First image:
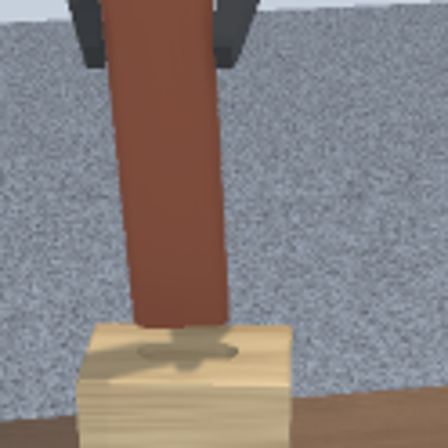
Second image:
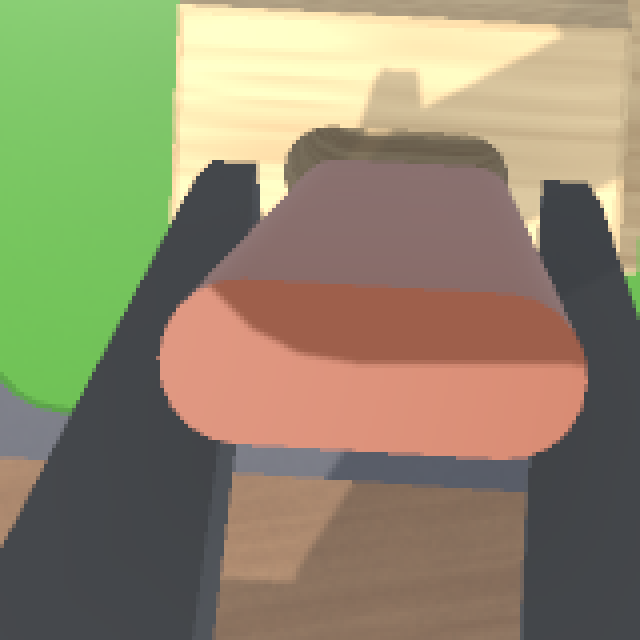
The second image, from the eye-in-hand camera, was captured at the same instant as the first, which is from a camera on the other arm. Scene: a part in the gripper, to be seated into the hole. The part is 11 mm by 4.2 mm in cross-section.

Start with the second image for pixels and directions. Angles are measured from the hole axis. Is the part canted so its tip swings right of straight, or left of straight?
Left
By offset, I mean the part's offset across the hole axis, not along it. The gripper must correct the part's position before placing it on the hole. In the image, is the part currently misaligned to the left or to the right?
To the right
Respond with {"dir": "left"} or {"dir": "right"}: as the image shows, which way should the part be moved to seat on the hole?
{"dir": "left"}
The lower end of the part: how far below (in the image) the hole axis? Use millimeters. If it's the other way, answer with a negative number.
0.6
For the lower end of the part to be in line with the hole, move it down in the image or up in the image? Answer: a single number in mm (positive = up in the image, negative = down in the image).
0.6
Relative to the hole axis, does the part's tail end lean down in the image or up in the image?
up
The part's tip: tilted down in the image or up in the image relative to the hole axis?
down
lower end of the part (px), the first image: [181, 317]
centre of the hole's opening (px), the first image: [187, 351]
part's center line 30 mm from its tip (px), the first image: [160, 56]
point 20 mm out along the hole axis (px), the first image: [183, 176]
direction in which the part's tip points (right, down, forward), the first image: [0.06, 0.77, 0.64]
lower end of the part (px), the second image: [404, 205]
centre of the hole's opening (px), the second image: [396, 176]
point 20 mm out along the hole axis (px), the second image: [370, 274]
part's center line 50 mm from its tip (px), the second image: [385, 302]
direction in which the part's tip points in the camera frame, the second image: [0.03, 0.04, 1.00]
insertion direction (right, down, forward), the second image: [0.07, -0.12, 0.99]
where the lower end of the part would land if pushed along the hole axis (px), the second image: [408, 188]
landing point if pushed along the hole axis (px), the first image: [182, 349]
